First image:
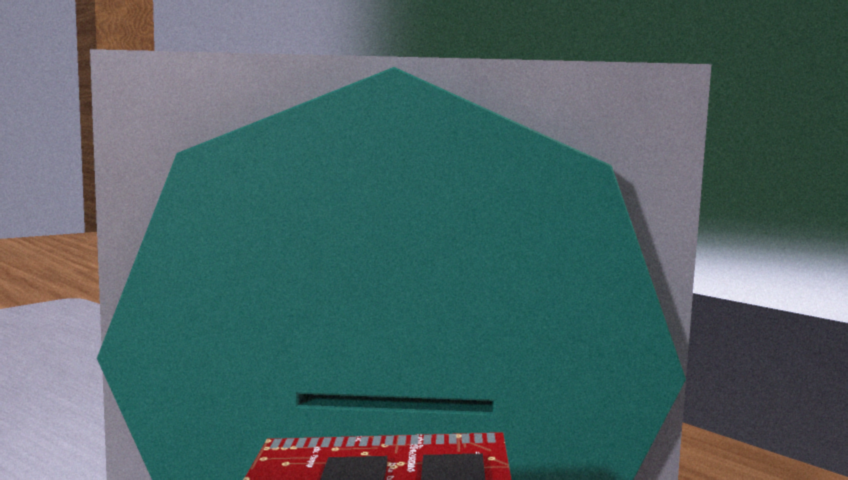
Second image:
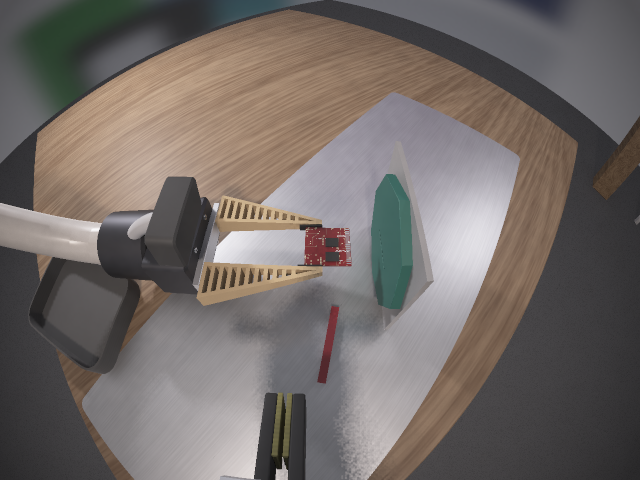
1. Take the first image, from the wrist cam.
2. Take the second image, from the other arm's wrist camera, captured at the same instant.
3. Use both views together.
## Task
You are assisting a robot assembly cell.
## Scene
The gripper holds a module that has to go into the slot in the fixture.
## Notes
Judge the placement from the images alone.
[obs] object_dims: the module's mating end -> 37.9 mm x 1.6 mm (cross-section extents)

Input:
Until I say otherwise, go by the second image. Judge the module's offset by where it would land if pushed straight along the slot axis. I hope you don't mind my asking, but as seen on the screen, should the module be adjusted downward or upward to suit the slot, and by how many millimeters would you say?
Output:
Downward, 2 mm
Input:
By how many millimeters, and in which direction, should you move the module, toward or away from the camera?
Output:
4 mm away from the camera
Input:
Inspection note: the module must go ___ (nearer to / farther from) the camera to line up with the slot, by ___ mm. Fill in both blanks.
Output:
Farther from, 4 mm
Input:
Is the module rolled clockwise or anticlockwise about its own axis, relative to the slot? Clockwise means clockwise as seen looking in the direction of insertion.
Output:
anticlockwise
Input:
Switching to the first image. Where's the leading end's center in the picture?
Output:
[384, 439]
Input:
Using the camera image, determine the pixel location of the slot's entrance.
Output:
[395, 403]
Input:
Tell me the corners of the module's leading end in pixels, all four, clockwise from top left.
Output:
[267, 438], [502, 431], [502, 441], [268, 447]
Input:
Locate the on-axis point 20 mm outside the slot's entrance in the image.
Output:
[387, 445]
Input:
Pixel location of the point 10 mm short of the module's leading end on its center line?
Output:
[379, 467]
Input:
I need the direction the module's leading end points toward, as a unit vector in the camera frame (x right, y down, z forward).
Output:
[0.03, -0.15, 0.99]
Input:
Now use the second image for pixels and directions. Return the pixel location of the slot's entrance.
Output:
[381, 248]
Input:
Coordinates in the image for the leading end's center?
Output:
[350, 246]
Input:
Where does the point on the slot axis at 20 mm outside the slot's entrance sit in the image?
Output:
[358, 248]
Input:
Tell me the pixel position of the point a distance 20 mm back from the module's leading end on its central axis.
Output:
[326, 246]
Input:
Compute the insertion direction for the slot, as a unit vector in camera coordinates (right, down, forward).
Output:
[1.00, 0.00, 0.00]
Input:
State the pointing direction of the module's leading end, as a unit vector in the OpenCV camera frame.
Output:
[1.00, 0.00, 0.00]
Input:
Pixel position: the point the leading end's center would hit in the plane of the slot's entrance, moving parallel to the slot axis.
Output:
[382, 246]
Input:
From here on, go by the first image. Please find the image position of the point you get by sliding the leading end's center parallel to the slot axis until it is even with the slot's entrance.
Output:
[396, 382]
